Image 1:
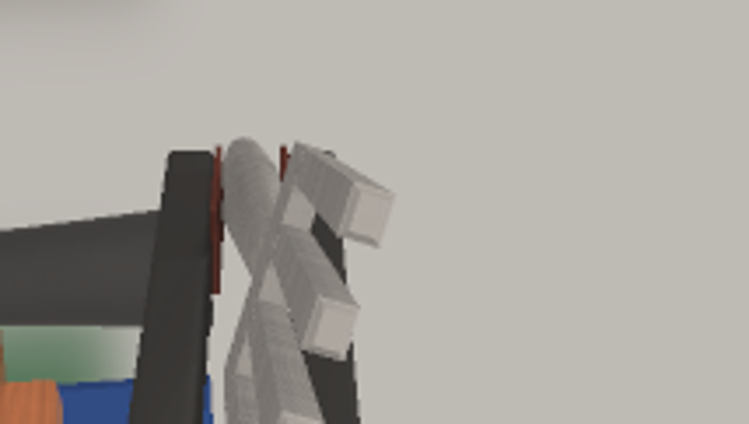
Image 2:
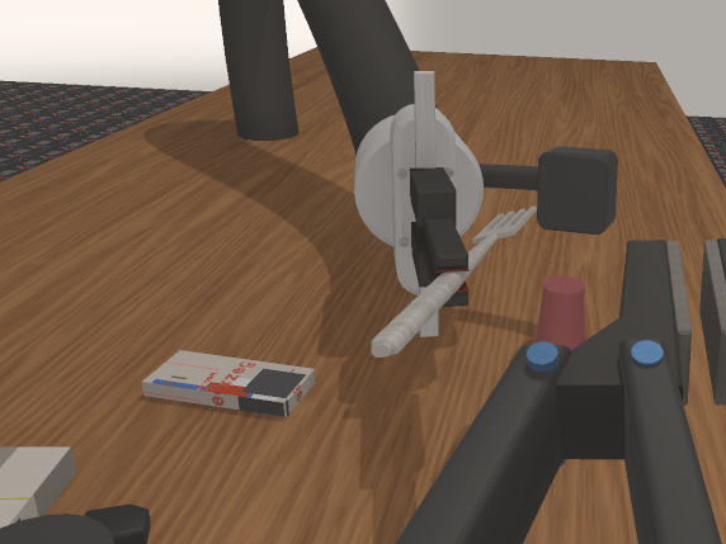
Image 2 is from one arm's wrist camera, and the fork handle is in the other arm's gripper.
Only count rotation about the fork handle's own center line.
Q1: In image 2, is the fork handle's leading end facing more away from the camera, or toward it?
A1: toward

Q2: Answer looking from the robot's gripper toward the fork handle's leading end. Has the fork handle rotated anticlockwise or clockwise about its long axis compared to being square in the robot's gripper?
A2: clockwise
